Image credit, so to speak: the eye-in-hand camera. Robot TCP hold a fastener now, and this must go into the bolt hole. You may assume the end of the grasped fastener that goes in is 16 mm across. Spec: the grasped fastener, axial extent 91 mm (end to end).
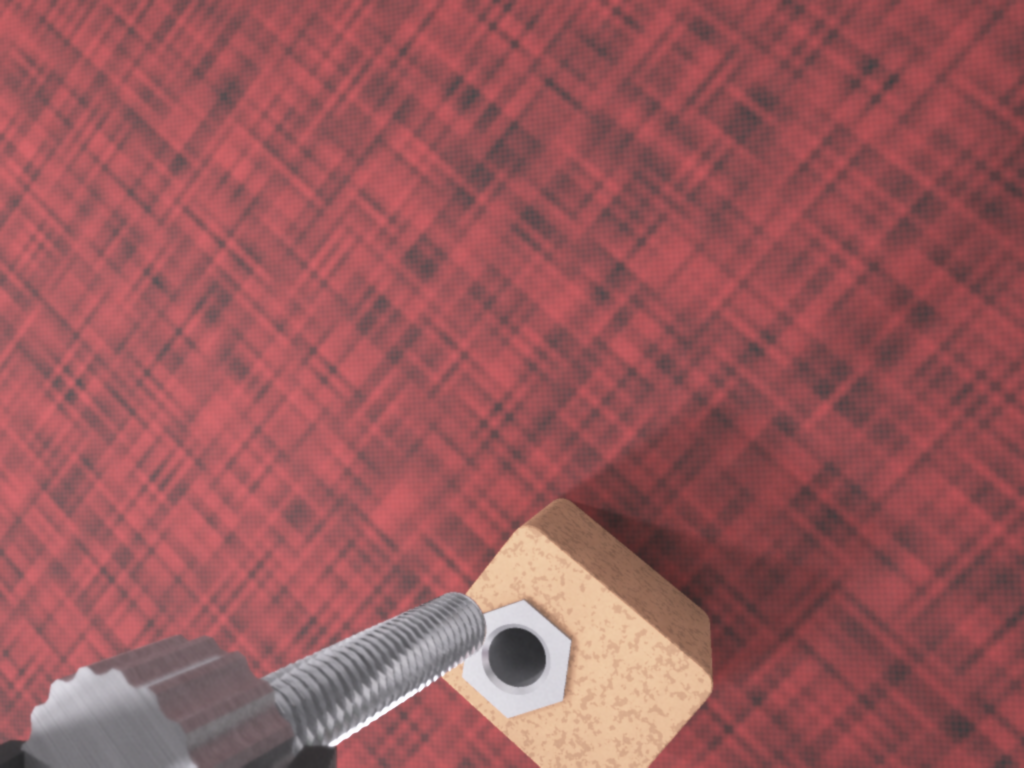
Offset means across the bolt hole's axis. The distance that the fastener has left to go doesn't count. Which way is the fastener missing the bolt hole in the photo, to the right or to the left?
It's missing it to the left.
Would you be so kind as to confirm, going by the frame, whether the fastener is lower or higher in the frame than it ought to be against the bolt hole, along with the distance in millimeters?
Higher, 23.6 mm
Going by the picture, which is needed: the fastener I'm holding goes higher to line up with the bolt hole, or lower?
lower
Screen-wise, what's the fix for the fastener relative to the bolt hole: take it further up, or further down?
Take it further down on the screen.
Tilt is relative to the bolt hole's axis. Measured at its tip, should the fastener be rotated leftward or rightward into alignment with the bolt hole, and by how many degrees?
Leftward, 12.7°
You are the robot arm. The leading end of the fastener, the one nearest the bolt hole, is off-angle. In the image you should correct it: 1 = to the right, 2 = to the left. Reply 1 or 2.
2
